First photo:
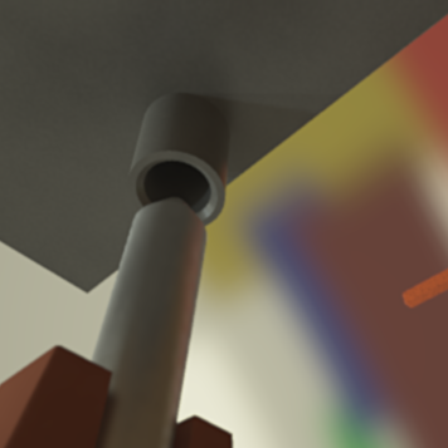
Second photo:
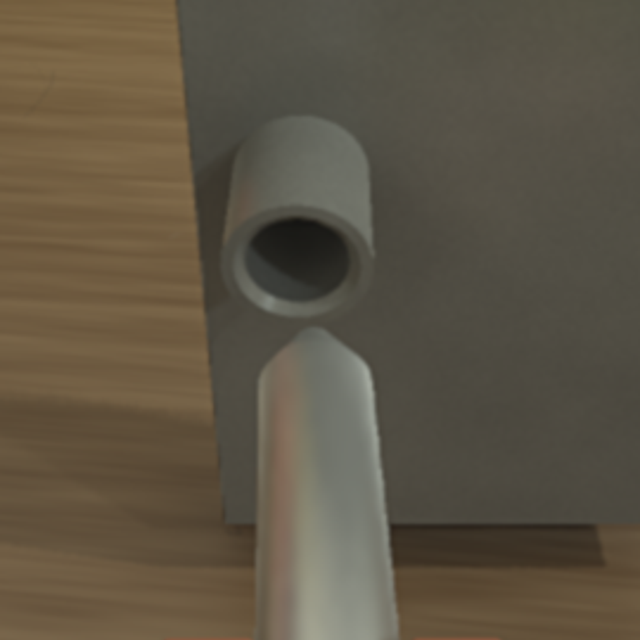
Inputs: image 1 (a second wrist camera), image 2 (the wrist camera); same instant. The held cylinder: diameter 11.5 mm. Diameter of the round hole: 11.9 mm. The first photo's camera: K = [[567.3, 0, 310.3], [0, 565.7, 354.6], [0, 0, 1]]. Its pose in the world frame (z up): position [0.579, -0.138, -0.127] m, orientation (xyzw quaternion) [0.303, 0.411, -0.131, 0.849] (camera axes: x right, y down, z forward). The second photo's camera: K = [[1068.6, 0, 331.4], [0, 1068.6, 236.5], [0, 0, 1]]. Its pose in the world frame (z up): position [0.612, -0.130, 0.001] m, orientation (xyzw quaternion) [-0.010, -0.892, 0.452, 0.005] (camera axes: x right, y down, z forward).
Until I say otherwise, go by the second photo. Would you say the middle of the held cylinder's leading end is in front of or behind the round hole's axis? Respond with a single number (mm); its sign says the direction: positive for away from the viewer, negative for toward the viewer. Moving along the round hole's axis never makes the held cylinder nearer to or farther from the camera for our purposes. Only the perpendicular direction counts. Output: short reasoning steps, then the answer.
The second photo: tip at (313, 340), round hole at (297, 268)
The first photo: tip at (176, 206), round hole at (177, 193)
Let g be the gap along the axis, d the offset away from the second photo's camera, and s the offset to the right in the second photo
s ≈ 2.0 mm
In the second photo it looks 7.6 mm out along the axis: 0.62 g + 0.79 d - 0.01 s = 7.6
In the first photo it looks 2.1 mm out along the axis: 0.61 g - 0.65 d - 0.46 s = 2.1
Solving: g = 8.3 mm, d = 3.1 mm
Answer: 3.1
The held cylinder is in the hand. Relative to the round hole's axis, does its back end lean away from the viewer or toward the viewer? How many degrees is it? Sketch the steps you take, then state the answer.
If it were straight, the held cylinder would be seen about 42° from end-on
It's seen about 42° from end-on
Its back end leans 42 - 42 = 0°
Answer: 0°
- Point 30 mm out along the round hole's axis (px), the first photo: (155, 320)
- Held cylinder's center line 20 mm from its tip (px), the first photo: (156, 291)
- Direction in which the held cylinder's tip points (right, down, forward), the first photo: [-0.01, -0.77, 0.64]
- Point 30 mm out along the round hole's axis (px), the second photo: (288, 476)
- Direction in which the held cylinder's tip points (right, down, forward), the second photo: [-0.04, -0.59, 0.81]
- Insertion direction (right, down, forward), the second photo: [0.00, -0.59, 0.81]
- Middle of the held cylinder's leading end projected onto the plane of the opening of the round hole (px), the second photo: (314, 290)
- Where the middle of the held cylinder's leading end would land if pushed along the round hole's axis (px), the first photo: (181, 176)
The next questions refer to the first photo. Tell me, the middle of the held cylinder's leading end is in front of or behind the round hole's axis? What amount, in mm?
In front, 3.8 mm
